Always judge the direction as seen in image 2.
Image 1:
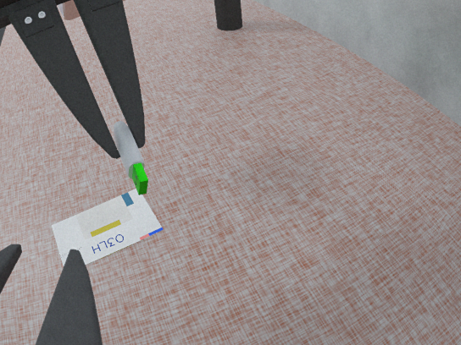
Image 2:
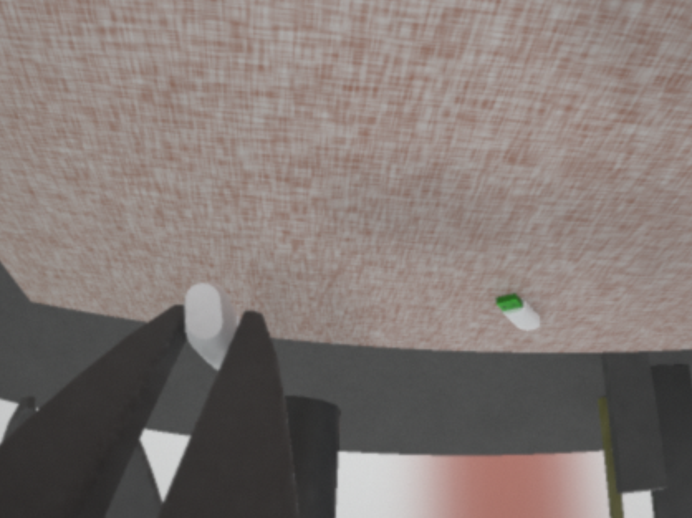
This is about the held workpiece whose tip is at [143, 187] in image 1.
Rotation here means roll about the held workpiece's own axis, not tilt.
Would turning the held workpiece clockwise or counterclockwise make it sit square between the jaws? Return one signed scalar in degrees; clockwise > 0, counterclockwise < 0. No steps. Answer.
12.7
